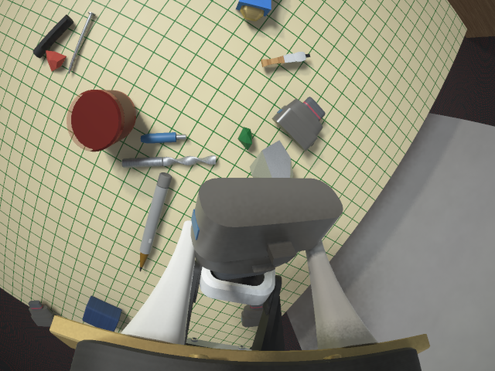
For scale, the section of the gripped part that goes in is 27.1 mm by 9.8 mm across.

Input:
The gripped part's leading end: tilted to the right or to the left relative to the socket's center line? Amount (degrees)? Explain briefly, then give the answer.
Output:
Leading end at (241, 267)
30 mm back along its center line: (263, 227)
If it were straight, that would be at (258, 225)
The difference has a component of 5.5 px to the right
At about 2.82 px/mm, that's 5.5 / 2.82 = 2.0 mm
Its tail end leans asin(2.0 / 30) = 4° that way, so its leading end points to the left
So: 4 degrees left
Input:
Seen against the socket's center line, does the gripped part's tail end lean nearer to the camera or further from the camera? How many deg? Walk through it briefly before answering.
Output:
Leading end at (241, 267)
30 mm back along its center line: (263, 227)
If it were straight, that would be at (258, 225)
The difference has a component of 0.0 px nearer to the camera
At about 2.06 px/mm, that's 0.0 / 2.06 = 0.0 mm
Its tail end leans asin(0.0 / 30) = 0° that way
So: 0 degrees
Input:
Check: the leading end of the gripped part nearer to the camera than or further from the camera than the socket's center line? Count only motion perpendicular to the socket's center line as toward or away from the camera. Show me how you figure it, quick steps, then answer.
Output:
Leading end at (241, 267), socket at (237, 272)
Gap along the axis ≈ 24.6 mm
Pushed straight in, it lands at (231, 291)
Its miss has a component of 19.4 px nearer to the camera
Scale that way ≈ 1.62 px/mm
Offset = 19.4 / 1.62 = 12.0 mm
So: nearer
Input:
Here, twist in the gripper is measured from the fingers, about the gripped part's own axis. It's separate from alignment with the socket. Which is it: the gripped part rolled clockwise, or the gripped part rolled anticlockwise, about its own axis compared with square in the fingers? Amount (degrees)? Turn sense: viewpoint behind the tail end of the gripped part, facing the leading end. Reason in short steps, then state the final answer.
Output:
Across its leading end, its midline runs from (213, 271) to (267, 264)
Square in the fingers, that would run from (212, 263) to (268, 271)
So it's rolled about 18° anticlockwise
So: 18 degrees anticlockwise
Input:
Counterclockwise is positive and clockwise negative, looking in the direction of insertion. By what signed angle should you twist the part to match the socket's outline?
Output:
-23°
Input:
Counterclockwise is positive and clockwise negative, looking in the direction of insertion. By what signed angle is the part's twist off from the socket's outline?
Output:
+23°
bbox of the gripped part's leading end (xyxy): [213, 256, 267, 279]
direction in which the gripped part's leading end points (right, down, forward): [-0.28, 0.71, 0.64]
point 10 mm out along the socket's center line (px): (241, 263)
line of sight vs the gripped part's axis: 33 degrees
